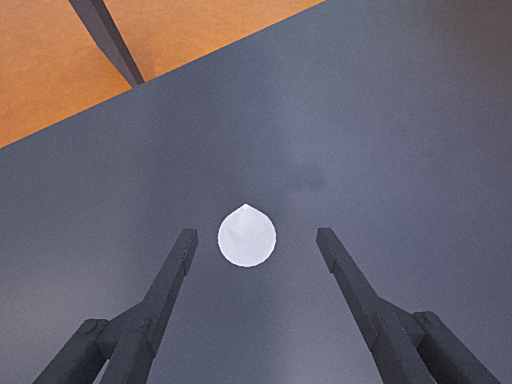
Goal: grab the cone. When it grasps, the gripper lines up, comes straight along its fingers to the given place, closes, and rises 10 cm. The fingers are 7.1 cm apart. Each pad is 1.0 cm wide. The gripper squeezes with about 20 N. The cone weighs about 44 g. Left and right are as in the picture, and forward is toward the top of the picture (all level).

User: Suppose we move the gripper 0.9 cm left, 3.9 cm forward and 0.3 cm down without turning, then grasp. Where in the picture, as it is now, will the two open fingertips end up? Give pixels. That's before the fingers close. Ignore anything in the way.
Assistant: (191, 179) and (295, 179)

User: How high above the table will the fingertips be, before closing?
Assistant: 5.2 cm

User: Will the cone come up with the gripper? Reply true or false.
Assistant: true
